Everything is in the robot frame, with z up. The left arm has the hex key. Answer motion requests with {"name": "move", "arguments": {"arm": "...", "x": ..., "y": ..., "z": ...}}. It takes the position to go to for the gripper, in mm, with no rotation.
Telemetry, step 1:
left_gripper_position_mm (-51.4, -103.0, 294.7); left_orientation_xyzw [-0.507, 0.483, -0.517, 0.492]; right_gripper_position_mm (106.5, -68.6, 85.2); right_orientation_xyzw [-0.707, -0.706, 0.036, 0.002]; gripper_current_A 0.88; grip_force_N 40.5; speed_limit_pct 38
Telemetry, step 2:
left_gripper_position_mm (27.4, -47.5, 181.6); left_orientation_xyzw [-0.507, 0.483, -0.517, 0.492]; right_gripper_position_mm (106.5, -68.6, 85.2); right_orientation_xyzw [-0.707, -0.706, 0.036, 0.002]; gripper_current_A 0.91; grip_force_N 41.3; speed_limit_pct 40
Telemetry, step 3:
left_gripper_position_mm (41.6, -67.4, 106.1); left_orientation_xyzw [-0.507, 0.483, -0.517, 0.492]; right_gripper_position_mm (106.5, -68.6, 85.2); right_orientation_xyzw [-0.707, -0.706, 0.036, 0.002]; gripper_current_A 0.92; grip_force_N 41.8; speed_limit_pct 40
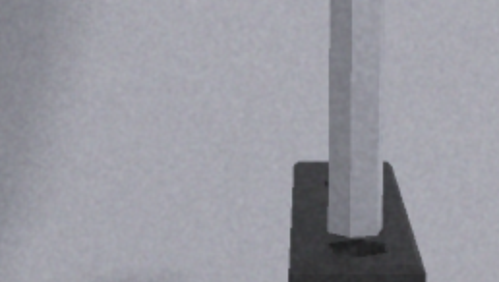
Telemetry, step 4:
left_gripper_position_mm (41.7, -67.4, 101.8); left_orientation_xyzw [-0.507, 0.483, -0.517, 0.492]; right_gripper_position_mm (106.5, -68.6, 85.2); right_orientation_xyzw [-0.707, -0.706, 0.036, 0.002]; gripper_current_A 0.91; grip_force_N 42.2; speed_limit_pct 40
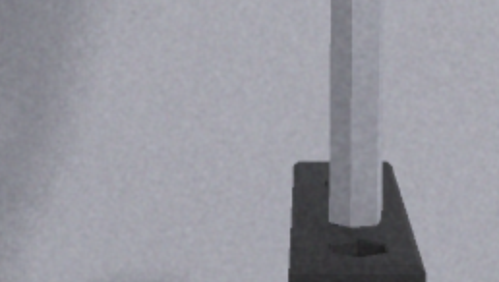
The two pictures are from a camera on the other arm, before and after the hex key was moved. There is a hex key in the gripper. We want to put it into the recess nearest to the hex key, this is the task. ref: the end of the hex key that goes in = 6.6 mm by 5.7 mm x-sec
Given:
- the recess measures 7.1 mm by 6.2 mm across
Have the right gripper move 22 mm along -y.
{"name": "move", "arguments": {"arm": "right", "x": 106.5, "y": -90.6, "z": 85.2}}
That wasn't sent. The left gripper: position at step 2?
(27.4, -47.5, 181.6)
